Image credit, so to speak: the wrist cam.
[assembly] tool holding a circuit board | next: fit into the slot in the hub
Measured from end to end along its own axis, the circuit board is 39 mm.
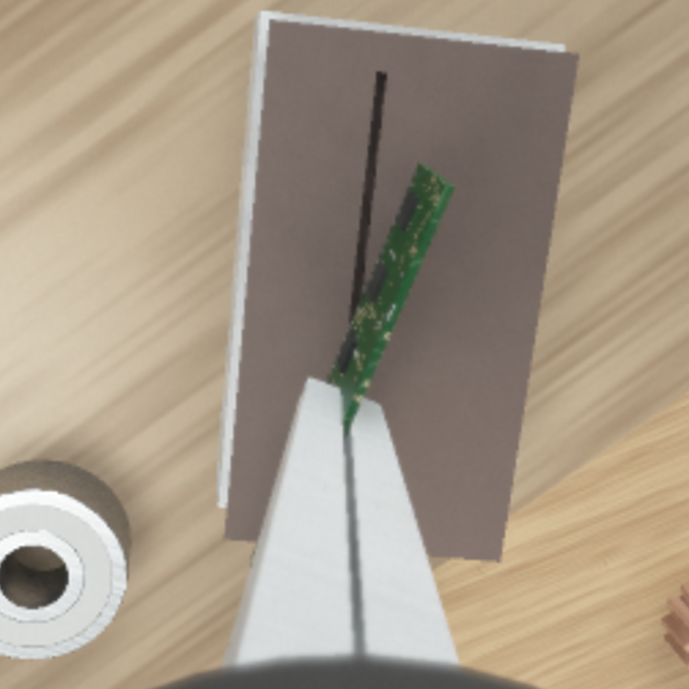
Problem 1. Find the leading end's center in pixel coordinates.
x=334, y=369
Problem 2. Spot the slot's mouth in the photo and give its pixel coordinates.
x=356, y=299
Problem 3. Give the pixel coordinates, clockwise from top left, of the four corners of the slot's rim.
x=375, y=80, x=386, y=82, x=338, y=498, x=329, y=497
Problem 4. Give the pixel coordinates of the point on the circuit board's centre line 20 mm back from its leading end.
x=338, y=398
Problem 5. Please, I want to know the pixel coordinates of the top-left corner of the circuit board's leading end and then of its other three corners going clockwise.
x=413, y=173, x=421, y=176, x=261, y=549, x=254, y=547
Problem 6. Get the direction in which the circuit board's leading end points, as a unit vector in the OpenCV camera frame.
[-0.04, -0.24, 0.97]
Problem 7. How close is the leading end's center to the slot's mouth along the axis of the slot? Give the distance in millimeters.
Hard to tell when looking along the axis: about 0 to 7 mm. A side view would help.
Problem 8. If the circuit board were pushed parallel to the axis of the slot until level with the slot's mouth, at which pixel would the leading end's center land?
x=334, y=367
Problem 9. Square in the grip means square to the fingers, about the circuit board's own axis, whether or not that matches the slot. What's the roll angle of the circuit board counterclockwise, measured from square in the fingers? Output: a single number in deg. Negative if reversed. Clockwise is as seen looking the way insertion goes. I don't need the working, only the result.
0
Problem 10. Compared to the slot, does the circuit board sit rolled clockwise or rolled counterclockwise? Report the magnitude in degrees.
16 degrees clockwise
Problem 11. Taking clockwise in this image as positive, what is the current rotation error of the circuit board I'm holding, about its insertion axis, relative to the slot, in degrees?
+16°
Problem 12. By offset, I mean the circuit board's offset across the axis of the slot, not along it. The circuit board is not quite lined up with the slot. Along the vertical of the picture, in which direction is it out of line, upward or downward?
Downward
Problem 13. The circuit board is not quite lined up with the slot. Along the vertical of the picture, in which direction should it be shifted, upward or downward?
Upward
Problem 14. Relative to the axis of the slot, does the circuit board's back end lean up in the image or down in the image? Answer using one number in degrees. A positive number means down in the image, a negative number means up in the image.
0
